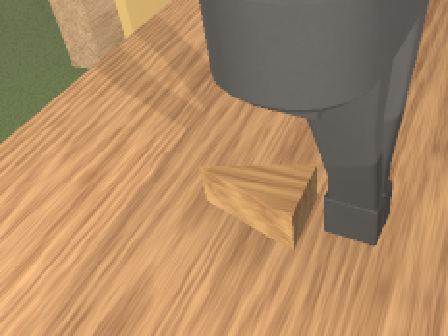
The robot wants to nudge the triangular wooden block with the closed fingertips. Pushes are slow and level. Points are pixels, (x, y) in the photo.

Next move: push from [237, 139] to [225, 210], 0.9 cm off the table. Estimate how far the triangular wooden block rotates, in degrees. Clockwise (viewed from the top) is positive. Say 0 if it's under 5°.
-55
